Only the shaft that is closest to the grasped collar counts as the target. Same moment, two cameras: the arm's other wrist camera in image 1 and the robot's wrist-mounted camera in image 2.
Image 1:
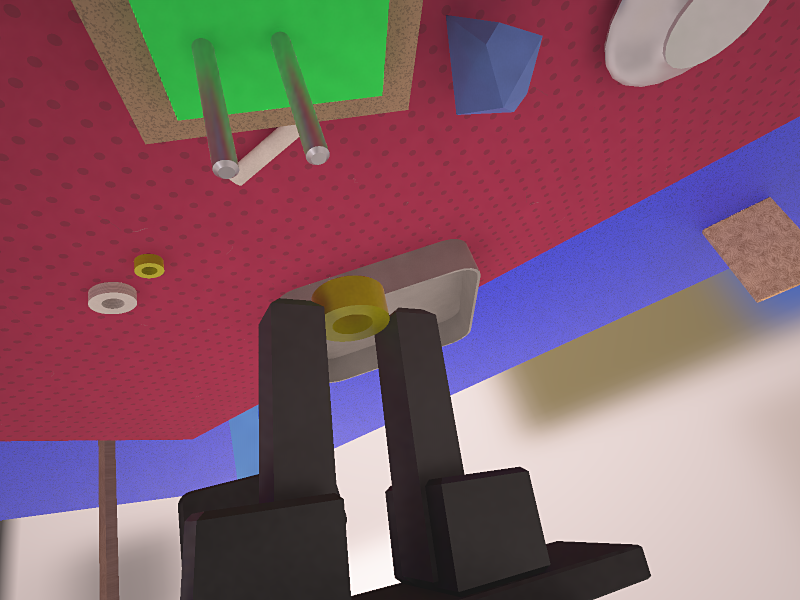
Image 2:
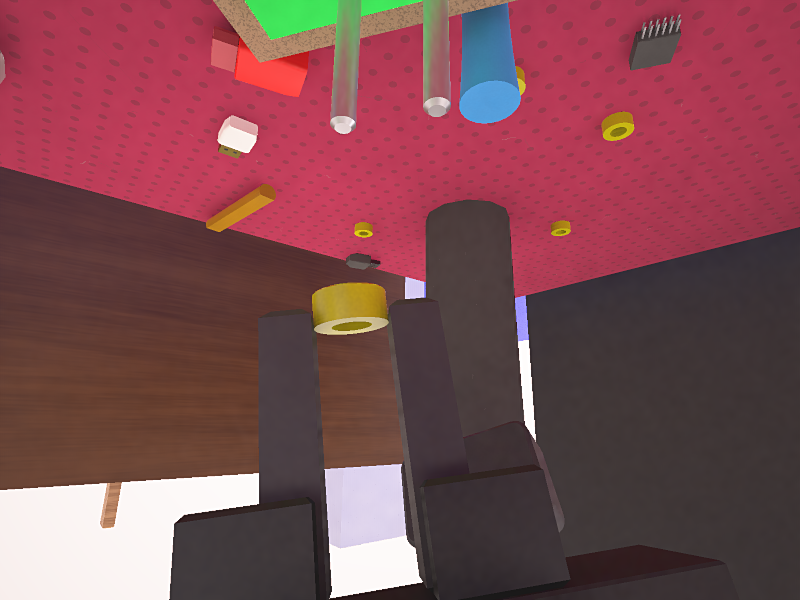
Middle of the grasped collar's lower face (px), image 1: (348, 295)
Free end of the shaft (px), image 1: (318, 158)
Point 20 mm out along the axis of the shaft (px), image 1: (338, 217)
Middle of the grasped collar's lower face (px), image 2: (348, 293)
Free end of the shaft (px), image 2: (342, 128)
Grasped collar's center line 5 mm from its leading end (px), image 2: (350, 316)
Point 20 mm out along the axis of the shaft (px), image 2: (338, 203)
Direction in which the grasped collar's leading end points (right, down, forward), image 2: [-0.12, -0.96, 0.26]
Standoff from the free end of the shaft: 41 mm
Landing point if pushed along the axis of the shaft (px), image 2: (356, 127)
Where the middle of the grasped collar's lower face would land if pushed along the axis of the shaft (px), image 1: (306, 159)

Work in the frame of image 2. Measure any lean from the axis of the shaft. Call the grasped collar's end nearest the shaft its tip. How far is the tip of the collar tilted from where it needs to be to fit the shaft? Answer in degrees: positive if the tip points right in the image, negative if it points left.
-7.5°

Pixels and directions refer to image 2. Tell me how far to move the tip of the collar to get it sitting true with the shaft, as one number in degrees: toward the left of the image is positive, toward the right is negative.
-7.5°

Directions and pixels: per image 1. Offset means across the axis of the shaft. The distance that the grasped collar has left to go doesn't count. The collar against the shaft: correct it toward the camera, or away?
away

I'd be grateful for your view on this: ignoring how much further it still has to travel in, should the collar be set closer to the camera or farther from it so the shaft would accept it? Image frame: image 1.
farther

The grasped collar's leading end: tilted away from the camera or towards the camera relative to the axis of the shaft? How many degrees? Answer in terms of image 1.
Away, 3.6°

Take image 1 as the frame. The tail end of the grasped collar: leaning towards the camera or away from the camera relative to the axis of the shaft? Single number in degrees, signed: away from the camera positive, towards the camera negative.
-3.6
